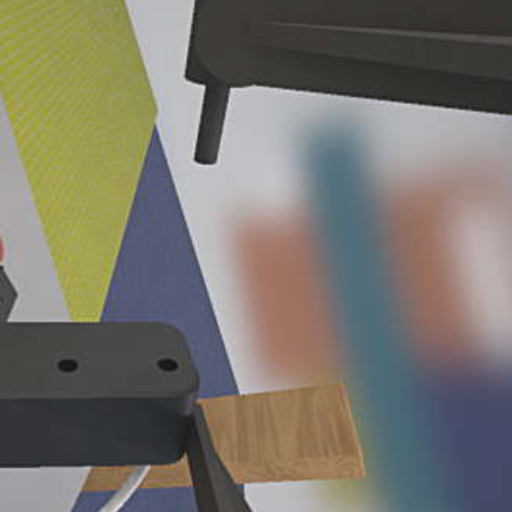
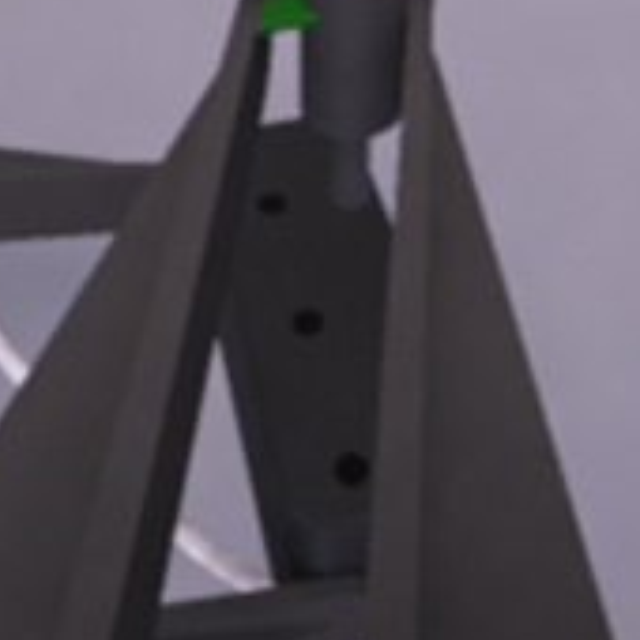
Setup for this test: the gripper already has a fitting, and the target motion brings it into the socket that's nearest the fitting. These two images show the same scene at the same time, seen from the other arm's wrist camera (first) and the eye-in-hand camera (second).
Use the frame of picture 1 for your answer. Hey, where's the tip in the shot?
(204, 161)

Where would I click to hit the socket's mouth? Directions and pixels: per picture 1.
(167, 364)

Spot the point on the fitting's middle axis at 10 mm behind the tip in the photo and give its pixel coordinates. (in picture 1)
(213, 110)

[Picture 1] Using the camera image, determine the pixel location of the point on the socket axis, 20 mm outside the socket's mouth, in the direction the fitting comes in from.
(178, 301)

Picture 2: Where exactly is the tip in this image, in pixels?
(350, 195)

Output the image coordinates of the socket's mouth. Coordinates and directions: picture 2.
(351, 468)

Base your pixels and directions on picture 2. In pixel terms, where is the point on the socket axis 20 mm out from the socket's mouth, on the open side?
(359, 378)

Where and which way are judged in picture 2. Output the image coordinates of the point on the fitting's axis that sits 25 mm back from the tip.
(353, 42)

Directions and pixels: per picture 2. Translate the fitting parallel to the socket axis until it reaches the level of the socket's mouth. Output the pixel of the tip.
(330, 473)

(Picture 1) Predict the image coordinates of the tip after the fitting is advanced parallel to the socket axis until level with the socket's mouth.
(169, 372)

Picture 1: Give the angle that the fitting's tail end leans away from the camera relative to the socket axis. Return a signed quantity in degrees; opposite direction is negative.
-2

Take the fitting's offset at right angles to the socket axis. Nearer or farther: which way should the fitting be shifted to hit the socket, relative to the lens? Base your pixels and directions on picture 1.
Farther

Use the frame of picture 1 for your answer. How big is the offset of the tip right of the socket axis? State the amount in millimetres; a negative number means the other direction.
0.8

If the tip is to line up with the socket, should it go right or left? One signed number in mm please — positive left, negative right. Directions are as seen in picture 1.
0.8

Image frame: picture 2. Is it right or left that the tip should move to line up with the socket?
right
